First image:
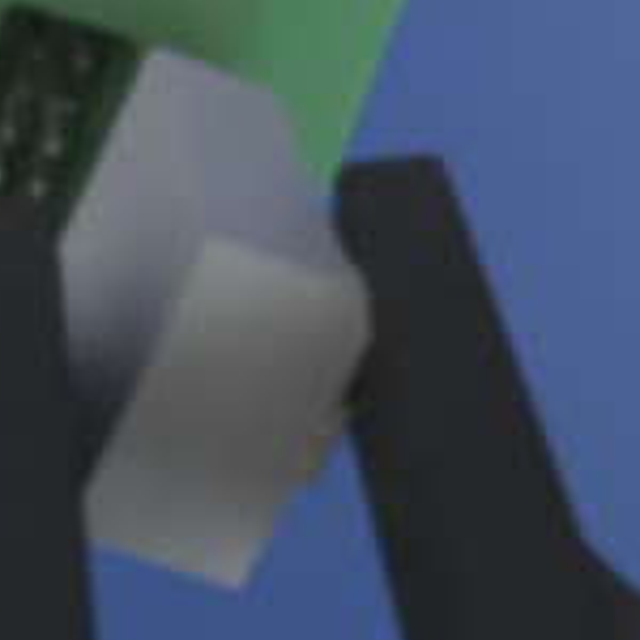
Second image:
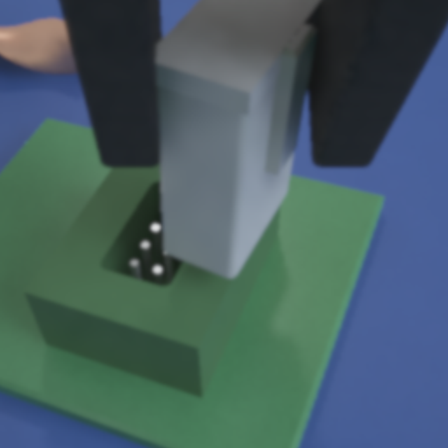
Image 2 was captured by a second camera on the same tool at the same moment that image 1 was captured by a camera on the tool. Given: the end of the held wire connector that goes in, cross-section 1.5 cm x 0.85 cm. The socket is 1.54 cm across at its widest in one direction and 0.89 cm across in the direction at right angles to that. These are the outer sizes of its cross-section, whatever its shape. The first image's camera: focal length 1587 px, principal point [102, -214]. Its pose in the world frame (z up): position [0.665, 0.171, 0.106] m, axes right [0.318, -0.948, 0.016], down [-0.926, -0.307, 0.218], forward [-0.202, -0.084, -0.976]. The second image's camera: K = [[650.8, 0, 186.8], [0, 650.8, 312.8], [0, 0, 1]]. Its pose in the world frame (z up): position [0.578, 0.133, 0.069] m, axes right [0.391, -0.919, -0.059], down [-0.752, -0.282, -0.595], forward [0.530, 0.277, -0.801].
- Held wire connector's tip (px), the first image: [166, 174]
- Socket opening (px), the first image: [36, 129]
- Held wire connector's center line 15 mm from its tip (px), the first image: [200, 314]
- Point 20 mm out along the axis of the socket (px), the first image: [27, 301]
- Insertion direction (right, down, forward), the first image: [-0.02, -0.22, 0.98]
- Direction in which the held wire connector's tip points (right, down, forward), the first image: [-0.08, -0.24, 0.97]
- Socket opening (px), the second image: [160, 230]
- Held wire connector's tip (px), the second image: [227, 220]
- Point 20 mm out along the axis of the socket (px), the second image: [141, 79]
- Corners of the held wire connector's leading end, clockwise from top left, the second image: [222, 166], [289, 190], [233, 282], [161, 252]
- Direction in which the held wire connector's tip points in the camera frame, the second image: [0.00, 0.57, 0.82]
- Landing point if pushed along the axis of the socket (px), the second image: [227, 240]
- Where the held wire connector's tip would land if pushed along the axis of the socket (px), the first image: [163, 150]
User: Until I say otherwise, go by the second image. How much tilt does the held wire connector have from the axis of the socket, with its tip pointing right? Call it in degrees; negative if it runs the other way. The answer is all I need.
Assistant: -3
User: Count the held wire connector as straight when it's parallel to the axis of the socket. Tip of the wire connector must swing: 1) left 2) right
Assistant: 2
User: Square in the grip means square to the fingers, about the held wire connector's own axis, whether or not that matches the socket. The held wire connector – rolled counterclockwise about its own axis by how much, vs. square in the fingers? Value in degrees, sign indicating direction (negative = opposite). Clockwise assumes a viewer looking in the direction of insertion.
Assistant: -28
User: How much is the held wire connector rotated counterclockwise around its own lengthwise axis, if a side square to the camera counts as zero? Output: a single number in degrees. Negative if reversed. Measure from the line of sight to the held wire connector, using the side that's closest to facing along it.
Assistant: -23
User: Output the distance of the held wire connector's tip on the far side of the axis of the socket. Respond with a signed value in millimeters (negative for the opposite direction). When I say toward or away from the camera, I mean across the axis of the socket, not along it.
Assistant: -2.4
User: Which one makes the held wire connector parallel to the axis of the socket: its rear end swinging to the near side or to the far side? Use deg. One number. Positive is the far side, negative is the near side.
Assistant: 2
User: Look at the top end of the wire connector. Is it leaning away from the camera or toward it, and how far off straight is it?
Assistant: Toward the camera, 2 degrees
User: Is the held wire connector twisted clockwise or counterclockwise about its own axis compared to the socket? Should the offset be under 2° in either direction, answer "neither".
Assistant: Clockwise
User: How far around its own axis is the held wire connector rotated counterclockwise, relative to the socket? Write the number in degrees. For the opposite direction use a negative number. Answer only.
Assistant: -5
